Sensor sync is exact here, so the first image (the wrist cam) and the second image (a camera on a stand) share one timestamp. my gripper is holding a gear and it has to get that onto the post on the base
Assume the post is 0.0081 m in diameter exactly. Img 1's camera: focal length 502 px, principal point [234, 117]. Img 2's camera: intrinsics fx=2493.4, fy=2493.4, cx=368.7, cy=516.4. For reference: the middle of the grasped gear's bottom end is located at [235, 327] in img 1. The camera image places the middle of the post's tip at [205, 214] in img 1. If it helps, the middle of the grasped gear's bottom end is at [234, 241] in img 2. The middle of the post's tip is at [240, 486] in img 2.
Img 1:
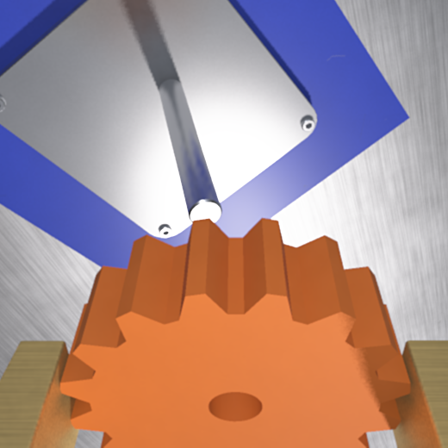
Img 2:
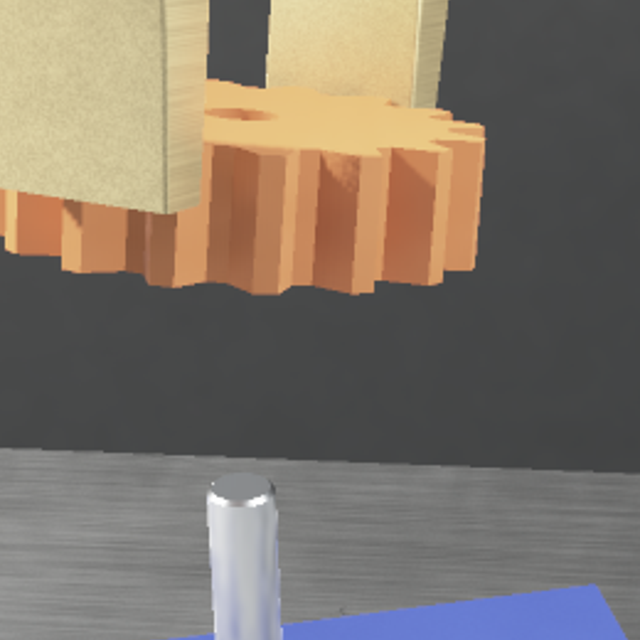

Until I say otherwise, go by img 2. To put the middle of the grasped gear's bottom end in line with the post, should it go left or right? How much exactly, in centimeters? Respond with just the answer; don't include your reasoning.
Left, 0.06 cm
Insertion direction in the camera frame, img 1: [-0.23, -0.51, 0.83]
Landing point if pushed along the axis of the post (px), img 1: [203, 213]
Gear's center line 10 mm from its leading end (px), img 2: [239, 151]
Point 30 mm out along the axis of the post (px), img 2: [229, 251]
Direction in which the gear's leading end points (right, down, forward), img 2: [-0.07, 0.95, 0.29]

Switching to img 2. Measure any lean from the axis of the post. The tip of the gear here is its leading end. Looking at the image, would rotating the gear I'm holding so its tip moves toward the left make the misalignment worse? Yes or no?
Yes

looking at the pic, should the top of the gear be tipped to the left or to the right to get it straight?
left
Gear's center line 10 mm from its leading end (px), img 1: [235, 381]

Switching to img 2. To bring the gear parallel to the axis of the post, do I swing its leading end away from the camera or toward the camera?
Away

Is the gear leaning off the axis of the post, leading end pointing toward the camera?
Yes
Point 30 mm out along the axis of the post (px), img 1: [236, 323]
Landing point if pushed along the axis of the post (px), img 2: [246, 485]

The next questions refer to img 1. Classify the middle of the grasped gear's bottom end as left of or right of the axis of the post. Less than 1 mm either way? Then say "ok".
ok

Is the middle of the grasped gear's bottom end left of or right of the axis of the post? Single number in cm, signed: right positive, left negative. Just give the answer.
-0.04
